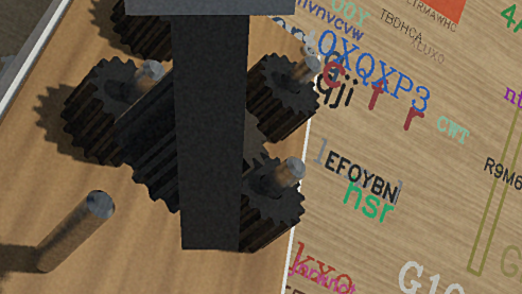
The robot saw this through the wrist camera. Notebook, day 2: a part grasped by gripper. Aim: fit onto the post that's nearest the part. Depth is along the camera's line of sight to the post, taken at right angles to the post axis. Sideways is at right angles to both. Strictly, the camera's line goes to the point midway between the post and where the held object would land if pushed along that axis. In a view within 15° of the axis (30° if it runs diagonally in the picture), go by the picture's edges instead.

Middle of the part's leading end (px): x=162, y=163
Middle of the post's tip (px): x=103, y=201
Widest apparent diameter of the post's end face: 21 px
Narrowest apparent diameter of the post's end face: 16 px
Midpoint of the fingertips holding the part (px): x=210, y=142
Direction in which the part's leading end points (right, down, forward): [-0.69, 0.59, 0.42]
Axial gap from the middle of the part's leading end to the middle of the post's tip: 20 mm
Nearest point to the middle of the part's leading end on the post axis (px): x=153, y=152
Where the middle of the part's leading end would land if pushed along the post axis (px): x=112, y=211

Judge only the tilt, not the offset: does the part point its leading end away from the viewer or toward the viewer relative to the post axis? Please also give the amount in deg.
Toward, 14°
